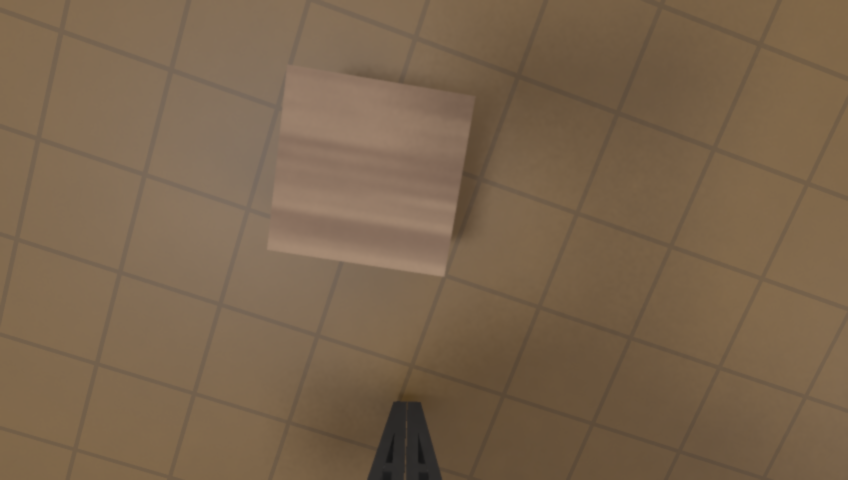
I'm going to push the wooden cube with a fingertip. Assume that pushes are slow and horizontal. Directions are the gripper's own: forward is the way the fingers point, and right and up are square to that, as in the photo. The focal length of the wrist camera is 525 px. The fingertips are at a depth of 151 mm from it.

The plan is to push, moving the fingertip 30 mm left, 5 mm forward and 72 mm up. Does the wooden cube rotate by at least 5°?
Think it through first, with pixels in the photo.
The push goes from [406, 414] to [298, 156].
In the photo, it goes mostly up.
The center of mass is at [375, 169]. Projected to the push's height, it's at [379, 167].
The push's line passes left of the center of mass.
Pushing up, left of the center of mass, turns it clockwise.
Answer: Yes.
